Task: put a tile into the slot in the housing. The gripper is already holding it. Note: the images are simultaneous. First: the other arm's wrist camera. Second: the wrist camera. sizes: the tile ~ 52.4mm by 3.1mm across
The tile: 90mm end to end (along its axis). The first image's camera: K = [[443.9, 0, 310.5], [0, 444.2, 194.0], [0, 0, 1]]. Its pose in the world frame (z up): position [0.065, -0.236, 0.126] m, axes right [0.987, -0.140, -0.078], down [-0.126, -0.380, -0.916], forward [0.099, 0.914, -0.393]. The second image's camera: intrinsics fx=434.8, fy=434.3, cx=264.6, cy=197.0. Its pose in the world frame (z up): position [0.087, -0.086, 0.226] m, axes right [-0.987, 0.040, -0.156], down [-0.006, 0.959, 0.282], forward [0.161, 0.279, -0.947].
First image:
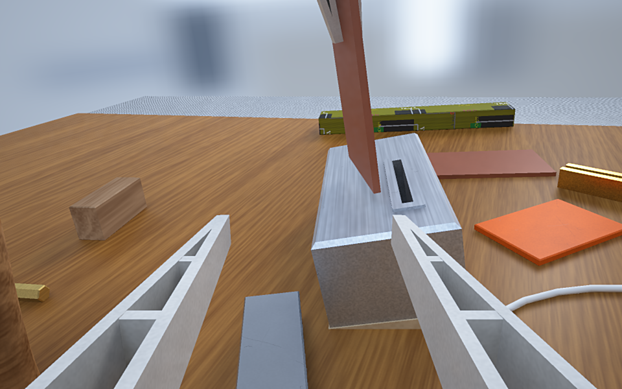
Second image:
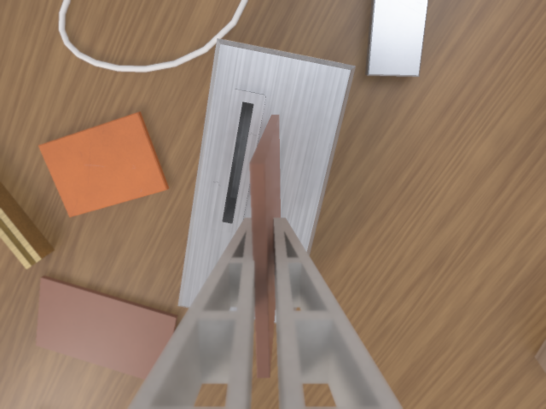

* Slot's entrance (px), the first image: (401, 178)
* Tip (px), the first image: (363, 172)
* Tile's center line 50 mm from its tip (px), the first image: (348, 65)
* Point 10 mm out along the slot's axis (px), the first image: (398, 159)
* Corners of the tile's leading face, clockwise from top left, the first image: (348, 157), (354, 155), (381, 192), (373, 194)
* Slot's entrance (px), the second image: (237, 165)
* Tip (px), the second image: (276, 177)
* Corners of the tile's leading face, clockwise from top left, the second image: (271, 114), (279, 114), (281, 236), (273, 236)
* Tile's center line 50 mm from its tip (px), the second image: (270, 218)
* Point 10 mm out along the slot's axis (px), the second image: (235, 171)
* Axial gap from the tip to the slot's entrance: 6.0 mm
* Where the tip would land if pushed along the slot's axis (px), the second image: (276, 174)
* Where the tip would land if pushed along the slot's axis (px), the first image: (365, 184)
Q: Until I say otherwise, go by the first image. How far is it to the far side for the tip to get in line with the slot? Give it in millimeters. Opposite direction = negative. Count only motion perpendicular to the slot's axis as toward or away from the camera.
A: -0.6
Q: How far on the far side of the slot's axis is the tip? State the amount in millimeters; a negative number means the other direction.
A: 0.6
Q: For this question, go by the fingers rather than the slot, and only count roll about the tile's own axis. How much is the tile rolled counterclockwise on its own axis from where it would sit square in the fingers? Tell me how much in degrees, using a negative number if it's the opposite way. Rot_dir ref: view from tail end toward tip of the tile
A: 1.4
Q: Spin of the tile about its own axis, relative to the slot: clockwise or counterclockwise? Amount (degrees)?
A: Counterclockwise, 12.2°
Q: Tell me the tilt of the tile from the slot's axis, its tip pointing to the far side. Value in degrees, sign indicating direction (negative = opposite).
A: 0.6
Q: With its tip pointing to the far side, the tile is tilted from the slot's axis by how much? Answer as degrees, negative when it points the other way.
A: 0.6
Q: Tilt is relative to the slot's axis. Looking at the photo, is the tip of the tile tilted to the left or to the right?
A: To the left.
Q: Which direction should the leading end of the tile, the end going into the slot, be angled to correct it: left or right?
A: right
